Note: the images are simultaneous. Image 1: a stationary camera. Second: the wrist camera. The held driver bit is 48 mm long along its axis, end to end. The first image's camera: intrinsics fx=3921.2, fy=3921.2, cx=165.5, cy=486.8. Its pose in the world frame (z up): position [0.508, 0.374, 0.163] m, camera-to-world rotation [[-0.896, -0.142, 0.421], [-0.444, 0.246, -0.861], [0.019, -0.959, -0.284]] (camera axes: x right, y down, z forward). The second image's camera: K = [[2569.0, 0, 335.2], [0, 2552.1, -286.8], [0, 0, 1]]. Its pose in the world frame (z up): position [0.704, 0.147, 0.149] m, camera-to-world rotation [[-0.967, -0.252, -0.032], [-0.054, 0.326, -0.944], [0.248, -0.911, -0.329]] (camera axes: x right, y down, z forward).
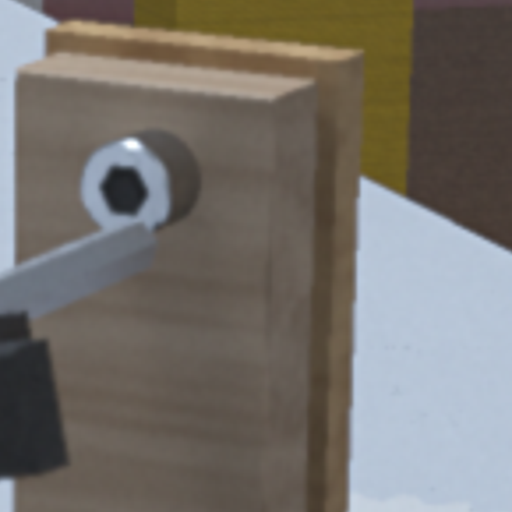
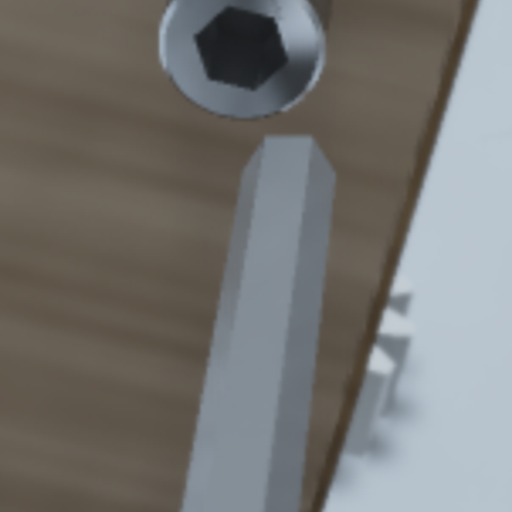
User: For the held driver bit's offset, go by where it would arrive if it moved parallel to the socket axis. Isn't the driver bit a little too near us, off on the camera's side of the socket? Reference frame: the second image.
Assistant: No
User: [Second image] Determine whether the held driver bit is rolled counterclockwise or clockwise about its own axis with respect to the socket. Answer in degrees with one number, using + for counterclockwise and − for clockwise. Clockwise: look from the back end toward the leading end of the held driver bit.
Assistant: 15
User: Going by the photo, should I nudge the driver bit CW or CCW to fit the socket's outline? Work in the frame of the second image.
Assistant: Nudge it 15° CW.
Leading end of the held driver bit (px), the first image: (136, 244)
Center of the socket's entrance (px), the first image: (123, 190)
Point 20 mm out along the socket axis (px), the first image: (38, 224)
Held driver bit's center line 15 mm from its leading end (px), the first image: (71, 272)
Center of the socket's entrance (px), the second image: (241, 48)
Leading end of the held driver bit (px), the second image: (289, 169)
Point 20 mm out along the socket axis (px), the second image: (211, 201)
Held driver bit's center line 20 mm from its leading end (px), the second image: (264, 342)
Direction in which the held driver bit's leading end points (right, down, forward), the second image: [0.05, -0.33, 0.94]
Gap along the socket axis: 6 mm
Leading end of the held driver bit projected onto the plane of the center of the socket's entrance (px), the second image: (296, 121)
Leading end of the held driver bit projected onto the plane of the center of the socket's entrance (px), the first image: (162, 233)
